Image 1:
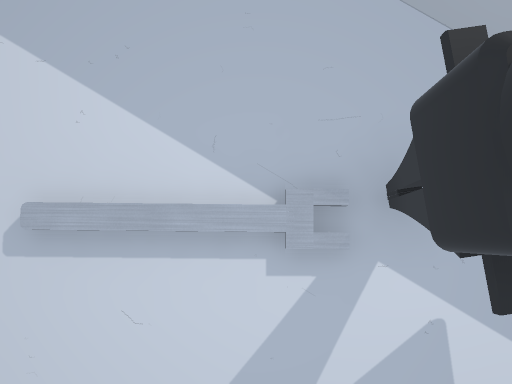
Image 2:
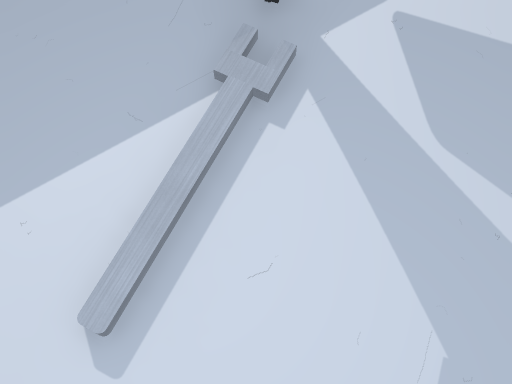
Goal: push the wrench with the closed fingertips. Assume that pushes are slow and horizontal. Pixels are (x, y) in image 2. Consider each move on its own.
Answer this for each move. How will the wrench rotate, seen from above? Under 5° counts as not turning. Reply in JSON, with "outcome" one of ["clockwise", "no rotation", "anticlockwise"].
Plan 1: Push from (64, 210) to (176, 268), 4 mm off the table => {"outcome": "anticlockwise"}
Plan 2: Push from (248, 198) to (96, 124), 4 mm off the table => {"outcome": "clockwise"}
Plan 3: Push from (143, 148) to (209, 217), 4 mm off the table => {"outcome": "anticlockwise"}
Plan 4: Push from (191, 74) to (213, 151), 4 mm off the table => {"outcome": "clockwise"}
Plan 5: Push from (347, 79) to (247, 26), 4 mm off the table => {"outcome": "anticlockwise"}
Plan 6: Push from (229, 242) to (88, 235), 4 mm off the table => {"outcome": "clockwise"}
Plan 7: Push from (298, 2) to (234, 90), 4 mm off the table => {"outcome": "no rotation"}
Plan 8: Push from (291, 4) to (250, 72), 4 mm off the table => {"outcome": "no rotation"}
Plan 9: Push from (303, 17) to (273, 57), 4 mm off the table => {"outcome": "no rotation"}
